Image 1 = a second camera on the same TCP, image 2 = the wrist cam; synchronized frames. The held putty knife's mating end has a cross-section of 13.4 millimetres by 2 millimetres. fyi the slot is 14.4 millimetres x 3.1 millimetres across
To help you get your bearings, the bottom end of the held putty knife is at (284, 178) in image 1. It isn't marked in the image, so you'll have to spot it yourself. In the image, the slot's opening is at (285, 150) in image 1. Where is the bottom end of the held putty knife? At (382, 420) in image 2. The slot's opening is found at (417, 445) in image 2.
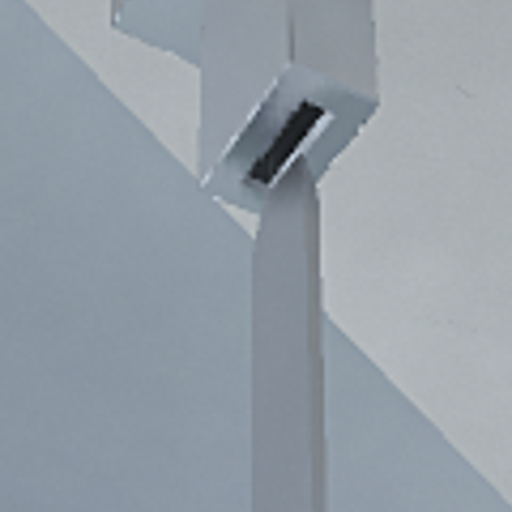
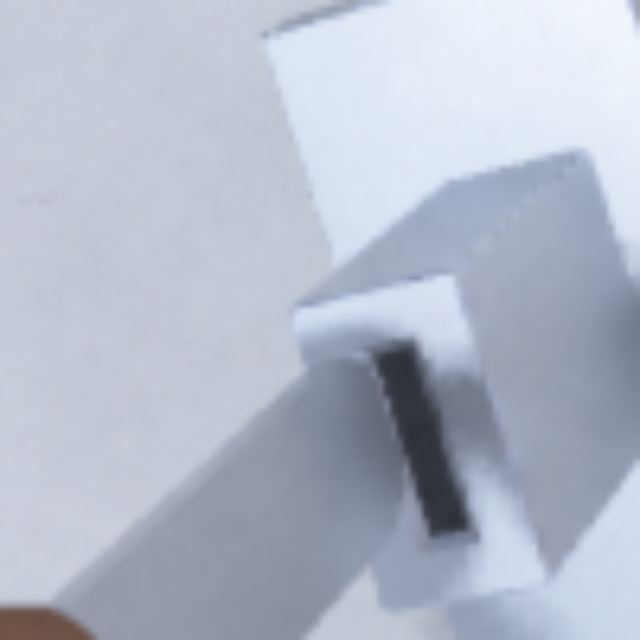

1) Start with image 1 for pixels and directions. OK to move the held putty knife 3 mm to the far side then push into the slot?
No. That move goes the wrong way. Move the held putty knife 3 mm to the near side. Then guide it straight in.
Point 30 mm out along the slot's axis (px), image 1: (288, 333)
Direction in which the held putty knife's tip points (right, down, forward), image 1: [-0.01, -0.89, 0.46]
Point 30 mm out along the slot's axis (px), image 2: (297, 572)
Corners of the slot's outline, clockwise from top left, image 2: (368, 358), (408, 349), (466, 533), (426, 541)
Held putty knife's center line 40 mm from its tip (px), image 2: (212, 593)
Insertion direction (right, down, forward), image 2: [0.47, -0.22, 0.86]
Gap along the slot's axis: 2 mm
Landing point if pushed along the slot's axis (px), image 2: (388, 414)
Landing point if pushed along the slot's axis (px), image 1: (284, 168)
